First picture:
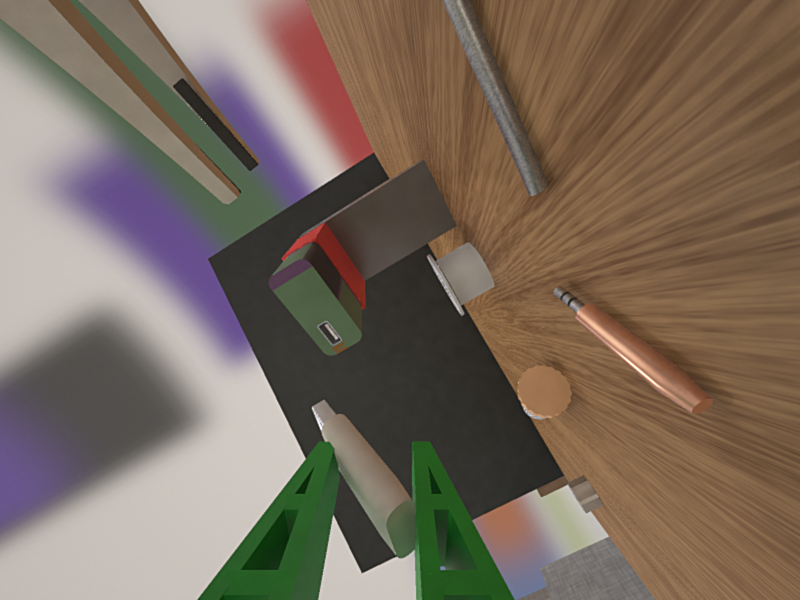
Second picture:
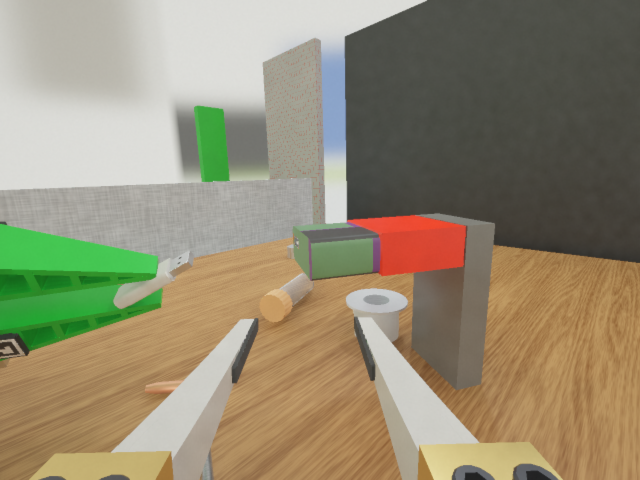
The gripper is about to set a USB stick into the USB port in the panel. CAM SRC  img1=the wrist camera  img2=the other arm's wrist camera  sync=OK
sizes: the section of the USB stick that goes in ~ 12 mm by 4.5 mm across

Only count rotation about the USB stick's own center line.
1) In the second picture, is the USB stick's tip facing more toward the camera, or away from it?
Toward

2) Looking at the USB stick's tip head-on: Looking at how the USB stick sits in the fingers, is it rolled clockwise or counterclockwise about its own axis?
Clockwise
